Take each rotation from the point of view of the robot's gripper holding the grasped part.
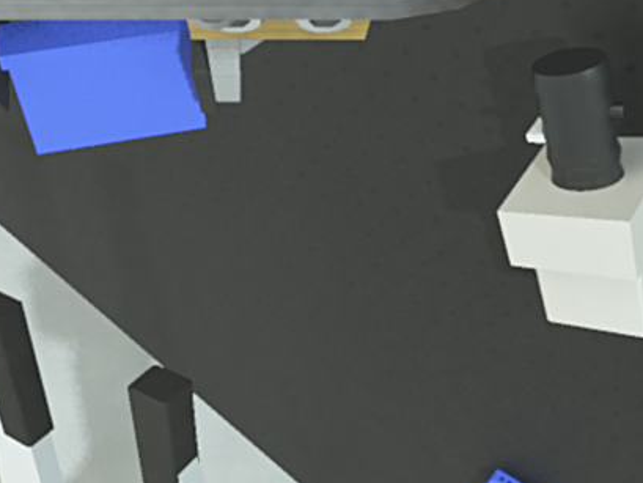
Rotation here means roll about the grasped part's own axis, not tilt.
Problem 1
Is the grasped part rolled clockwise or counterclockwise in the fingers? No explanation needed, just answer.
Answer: counterclockwise
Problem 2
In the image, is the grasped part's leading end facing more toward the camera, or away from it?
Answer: away
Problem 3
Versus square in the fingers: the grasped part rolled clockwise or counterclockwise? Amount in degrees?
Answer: 12.5° counterclockwise
